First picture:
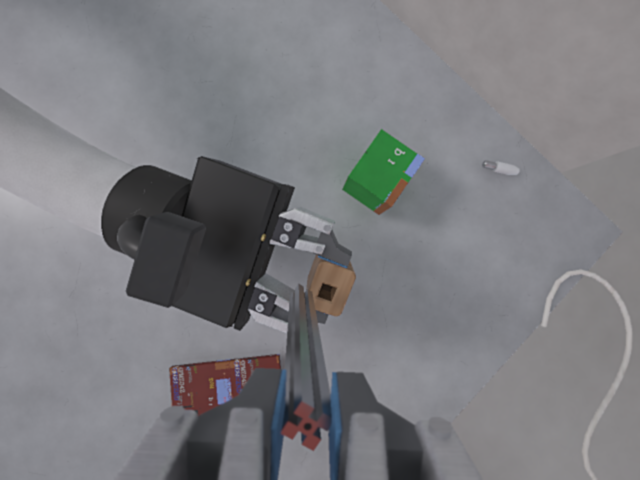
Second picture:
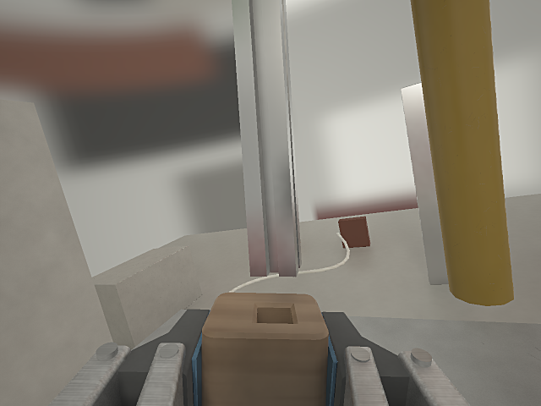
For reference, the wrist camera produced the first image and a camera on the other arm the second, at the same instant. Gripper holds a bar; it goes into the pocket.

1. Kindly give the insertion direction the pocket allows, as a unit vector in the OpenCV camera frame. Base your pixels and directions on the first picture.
[0.00, -0.19, 0.98]

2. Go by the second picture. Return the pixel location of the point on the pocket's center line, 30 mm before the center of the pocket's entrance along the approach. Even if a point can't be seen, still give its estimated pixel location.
x=277, y=213

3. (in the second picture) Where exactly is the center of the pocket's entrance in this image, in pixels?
x=274, y=312

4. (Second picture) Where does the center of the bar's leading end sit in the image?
x=277, y=269

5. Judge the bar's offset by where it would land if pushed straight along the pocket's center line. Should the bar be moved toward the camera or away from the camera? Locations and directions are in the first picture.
away from the camera

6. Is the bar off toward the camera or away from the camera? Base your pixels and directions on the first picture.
toward the camera

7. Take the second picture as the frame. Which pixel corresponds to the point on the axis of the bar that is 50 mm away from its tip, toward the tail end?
x=263, y=48

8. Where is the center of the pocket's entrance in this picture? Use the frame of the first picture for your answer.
x=327, y=292

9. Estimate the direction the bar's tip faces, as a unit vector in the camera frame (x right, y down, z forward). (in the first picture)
[-0.07, -0.12, 0.99]

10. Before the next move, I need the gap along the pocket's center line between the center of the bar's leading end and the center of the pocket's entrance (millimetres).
18.9 mm

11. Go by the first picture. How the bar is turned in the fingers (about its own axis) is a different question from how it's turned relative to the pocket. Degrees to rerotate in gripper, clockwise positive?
-30°

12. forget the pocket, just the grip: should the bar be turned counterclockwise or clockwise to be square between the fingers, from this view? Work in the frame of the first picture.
counterclockwise

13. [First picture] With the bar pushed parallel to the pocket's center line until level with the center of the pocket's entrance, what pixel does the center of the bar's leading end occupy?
x=302, y=284

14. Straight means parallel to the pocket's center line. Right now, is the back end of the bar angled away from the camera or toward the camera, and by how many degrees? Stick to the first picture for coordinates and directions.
Toward the camera, 4 degrees

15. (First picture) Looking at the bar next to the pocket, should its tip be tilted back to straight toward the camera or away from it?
Its tip should be tilted back toward the camera.

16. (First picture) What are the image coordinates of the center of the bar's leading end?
x=301, y=294

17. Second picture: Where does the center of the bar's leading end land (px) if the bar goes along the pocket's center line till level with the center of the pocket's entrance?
x=275, y=348

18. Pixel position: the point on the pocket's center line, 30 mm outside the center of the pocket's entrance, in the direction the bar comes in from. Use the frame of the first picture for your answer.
x=328, y=311

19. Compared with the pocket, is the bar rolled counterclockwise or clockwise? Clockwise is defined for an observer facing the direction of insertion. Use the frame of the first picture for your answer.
clockwise

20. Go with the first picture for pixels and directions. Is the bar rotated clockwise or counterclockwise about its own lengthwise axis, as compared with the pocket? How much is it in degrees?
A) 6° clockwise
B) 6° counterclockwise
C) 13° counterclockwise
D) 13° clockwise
D

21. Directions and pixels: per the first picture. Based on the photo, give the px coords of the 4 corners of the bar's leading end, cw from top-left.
x=298, y=283, x=312, y=291, x=303, y=305, x=289, y=296

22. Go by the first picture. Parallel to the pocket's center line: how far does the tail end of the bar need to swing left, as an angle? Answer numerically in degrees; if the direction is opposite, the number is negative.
4

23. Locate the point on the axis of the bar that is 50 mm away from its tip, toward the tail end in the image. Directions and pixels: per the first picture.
x=302, y=326

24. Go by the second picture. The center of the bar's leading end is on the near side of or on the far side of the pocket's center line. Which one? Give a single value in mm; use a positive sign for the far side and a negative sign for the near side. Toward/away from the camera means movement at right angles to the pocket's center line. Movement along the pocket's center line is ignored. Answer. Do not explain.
-17.6
